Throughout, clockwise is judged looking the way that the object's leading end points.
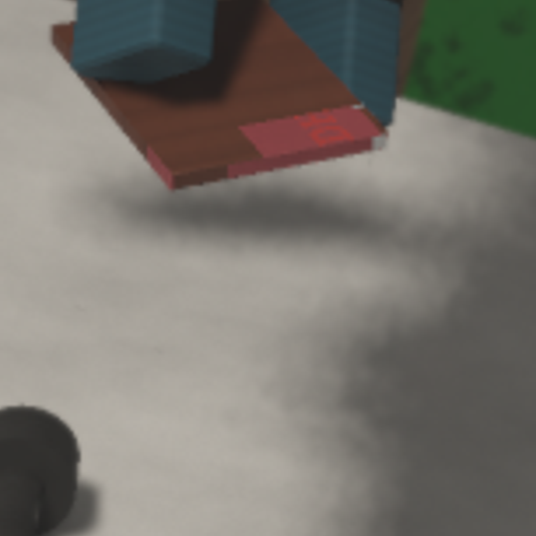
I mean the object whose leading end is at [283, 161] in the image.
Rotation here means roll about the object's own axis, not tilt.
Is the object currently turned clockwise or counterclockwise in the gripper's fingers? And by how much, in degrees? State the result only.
Clockwise, 28°

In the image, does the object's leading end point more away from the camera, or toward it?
Toward
